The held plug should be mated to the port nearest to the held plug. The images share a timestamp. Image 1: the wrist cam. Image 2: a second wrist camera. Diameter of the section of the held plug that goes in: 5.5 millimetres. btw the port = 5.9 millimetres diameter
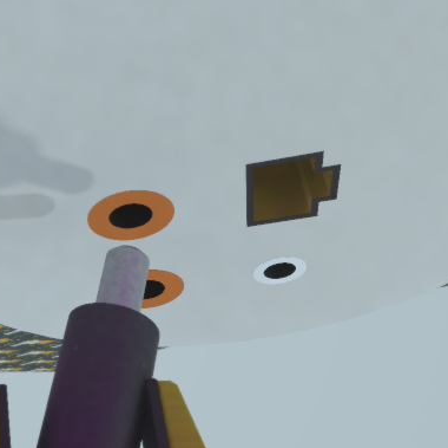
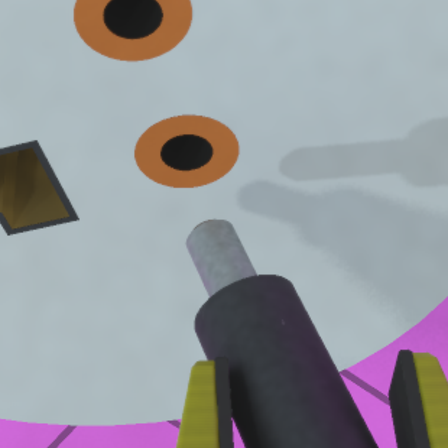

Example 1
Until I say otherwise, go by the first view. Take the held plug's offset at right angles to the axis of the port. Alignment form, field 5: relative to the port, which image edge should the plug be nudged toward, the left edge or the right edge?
Right edge
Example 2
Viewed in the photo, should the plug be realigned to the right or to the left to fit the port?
Right
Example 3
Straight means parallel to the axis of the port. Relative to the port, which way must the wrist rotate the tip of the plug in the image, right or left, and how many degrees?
Left, 16 degrees
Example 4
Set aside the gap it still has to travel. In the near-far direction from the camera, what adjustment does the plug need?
Move it farther from the camera.
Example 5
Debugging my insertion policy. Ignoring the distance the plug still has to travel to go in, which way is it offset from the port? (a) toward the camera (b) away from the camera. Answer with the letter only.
a
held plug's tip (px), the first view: (128, 254)
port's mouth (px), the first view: (130, 216)
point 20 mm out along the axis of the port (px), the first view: (150, 348)
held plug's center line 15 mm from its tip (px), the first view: (107, 356)
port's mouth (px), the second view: (186, 152)
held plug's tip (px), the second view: (207, 231)
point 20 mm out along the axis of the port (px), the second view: (197, 298)
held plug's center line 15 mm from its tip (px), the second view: (259, 341)
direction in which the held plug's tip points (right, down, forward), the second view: [-0.30, -0.69, 0.66]
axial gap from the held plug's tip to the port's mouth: 0.009 m
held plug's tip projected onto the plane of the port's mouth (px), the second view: (202, 173)
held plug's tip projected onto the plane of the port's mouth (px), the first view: (121, 200)
